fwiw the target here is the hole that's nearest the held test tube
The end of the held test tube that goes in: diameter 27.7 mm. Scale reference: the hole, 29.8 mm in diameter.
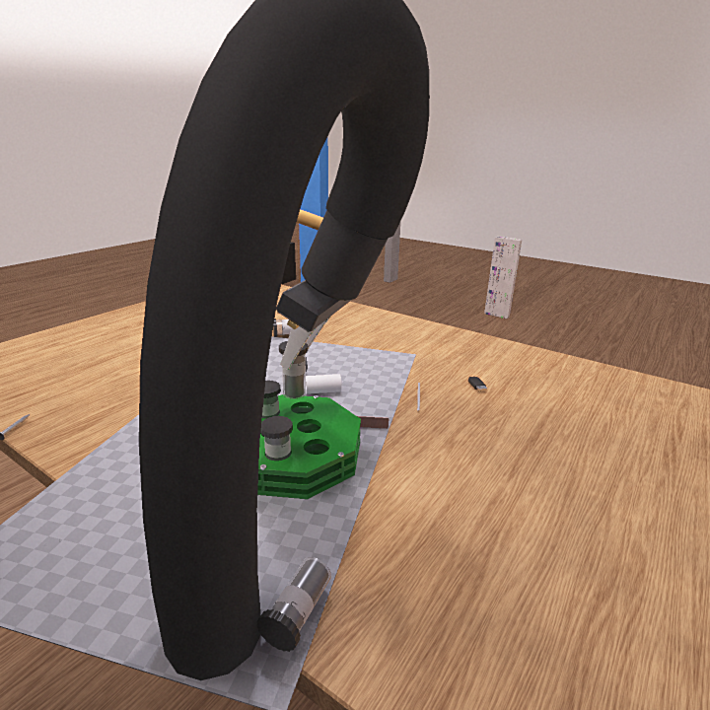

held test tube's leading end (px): x=294, y=394
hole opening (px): x=302, y=407
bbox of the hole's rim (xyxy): [290, 401, 313, 413]
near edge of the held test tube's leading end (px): x=294, y=399
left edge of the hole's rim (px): x=290, y=408
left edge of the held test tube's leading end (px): x=284, y=394
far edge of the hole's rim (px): x=301, y=401
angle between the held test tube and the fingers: 25°
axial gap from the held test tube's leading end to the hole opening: 24.6 mm
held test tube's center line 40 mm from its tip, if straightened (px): x=293, y=365
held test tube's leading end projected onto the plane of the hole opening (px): x=295, y=411
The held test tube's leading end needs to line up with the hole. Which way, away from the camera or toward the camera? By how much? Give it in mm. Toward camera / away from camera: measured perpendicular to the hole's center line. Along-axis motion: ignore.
Can't tell exactly from this view: somewhere between 0.0 mm and 11.0 mm away. I'd look again from closer, or from another side.
